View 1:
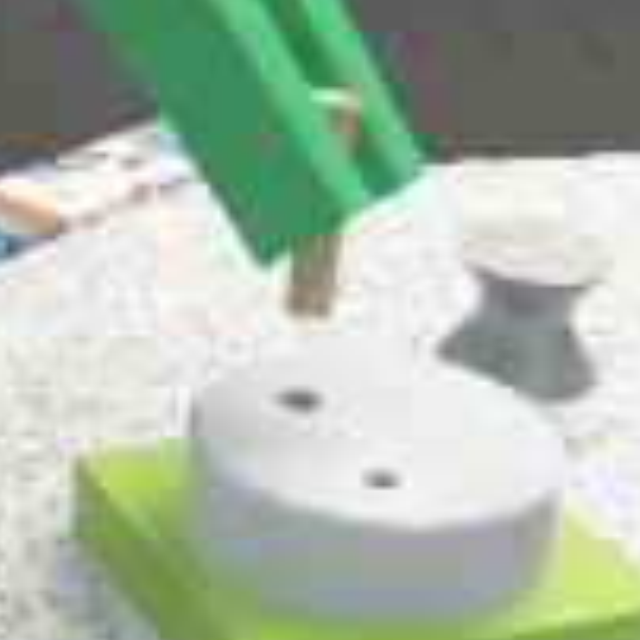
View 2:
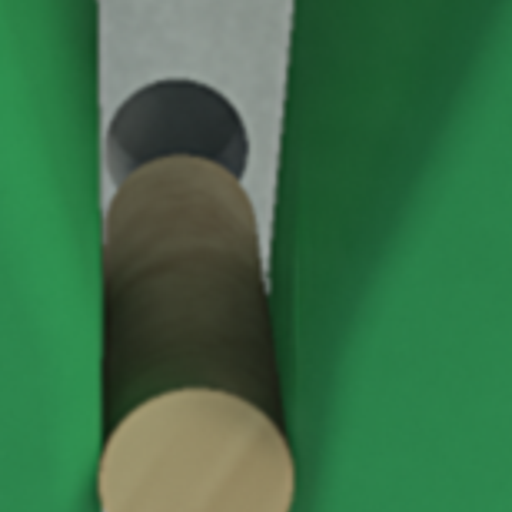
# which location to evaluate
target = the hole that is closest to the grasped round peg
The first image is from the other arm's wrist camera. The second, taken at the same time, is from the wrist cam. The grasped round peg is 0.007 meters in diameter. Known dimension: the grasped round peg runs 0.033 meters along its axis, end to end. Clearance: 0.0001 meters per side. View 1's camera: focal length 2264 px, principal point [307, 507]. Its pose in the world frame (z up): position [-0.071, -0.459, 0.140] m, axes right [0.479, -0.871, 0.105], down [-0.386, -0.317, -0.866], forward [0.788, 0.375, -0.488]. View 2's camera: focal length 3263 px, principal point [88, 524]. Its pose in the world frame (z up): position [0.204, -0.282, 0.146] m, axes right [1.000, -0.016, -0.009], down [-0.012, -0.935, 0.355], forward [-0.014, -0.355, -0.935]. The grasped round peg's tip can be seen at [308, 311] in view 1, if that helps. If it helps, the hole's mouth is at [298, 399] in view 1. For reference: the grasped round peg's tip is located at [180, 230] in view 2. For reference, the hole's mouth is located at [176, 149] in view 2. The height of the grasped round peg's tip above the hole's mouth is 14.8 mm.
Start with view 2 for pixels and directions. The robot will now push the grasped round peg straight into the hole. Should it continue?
Yes. It's lined up and straight, so guide it straight in.
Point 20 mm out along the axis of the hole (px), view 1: [312, 279]
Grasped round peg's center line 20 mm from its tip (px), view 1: [323, 185]
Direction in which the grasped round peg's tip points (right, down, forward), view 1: [-0.11, 0.87, 0.49]
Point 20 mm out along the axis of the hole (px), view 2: [183, 262]
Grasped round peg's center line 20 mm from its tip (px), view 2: [189, 366]
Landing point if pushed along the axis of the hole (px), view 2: [175, 149]
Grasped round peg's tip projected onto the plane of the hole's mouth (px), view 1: [298, 399]
